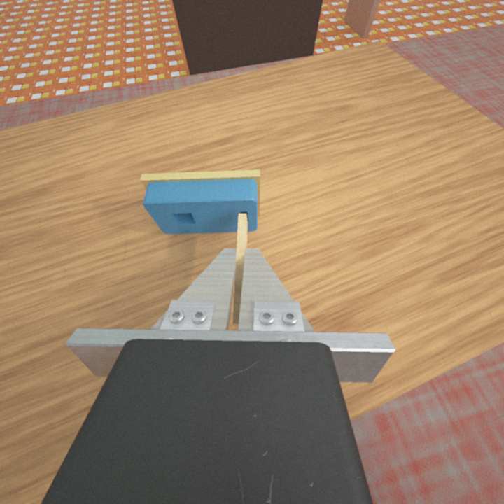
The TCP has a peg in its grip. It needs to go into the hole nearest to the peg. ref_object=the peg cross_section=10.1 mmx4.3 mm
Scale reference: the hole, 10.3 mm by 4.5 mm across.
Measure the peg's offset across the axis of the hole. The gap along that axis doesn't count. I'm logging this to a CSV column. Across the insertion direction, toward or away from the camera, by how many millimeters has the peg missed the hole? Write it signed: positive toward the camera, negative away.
10.8
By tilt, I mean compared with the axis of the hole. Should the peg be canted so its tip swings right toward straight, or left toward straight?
Left
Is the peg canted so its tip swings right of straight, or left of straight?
Right
